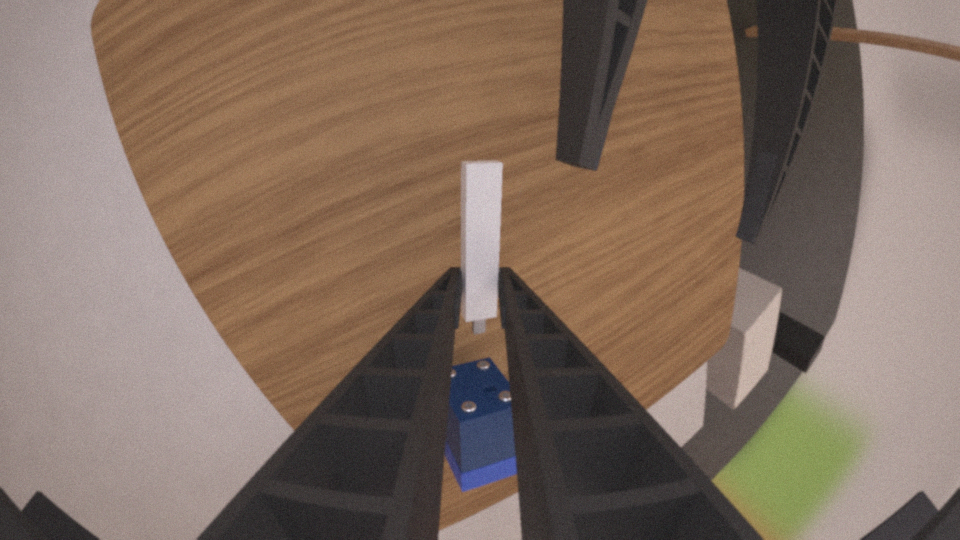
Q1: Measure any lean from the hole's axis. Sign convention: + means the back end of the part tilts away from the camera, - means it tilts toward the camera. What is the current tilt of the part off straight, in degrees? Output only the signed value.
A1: -2

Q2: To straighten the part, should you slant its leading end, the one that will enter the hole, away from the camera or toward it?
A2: toward

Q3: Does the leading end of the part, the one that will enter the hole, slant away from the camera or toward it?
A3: away

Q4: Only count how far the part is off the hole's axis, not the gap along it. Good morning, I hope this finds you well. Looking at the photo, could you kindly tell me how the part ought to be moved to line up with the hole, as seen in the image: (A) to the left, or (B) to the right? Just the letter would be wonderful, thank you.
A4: B

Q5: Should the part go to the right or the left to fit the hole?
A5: It should go to the right.

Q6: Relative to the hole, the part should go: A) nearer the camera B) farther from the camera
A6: A

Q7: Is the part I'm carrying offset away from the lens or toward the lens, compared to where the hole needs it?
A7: It's offset away from the lens.
